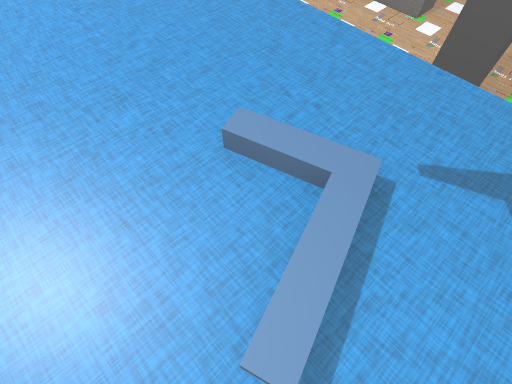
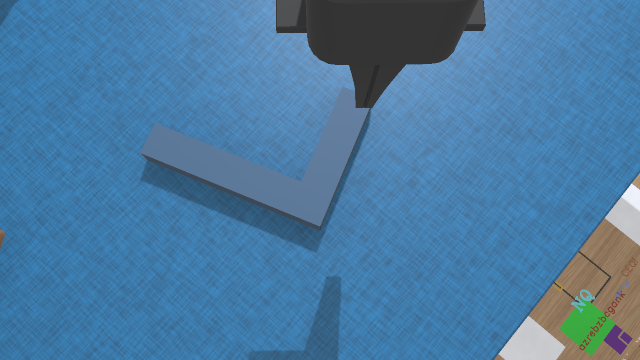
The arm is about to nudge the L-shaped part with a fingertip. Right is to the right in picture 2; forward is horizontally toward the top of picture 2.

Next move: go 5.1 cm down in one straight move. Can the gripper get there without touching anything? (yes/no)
yes
